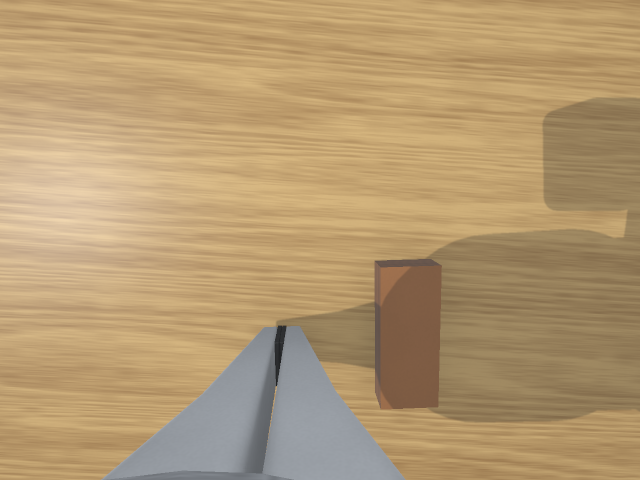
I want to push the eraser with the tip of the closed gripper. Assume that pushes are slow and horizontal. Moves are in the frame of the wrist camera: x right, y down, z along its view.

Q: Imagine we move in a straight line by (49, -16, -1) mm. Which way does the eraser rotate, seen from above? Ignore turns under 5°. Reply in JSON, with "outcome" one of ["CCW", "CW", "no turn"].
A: {"outcome": "CW"}

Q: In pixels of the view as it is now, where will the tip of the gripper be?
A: (408, 303)

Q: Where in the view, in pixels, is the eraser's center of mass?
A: (406, 333)

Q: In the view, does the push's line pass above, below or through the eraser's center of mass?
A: Above it
